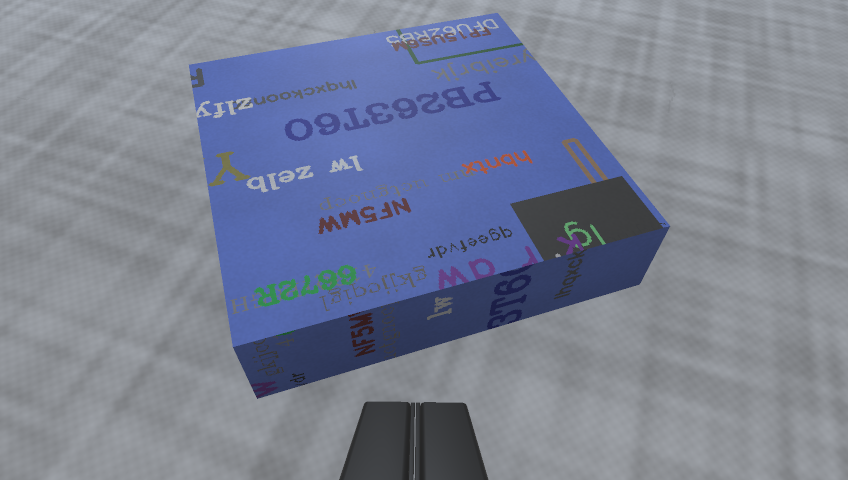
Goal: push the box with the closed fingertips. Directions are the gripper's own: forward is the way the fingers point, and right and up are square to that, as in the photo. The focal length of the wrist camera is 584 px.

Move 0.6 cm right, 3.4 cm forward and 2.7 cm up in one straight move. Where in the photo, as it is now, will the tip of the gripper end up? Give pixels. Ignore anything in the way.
(444, 251)

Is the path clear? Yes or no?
No

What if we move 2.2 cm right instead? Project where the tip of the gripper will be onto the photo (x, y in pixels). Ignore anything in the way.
(525, 430)
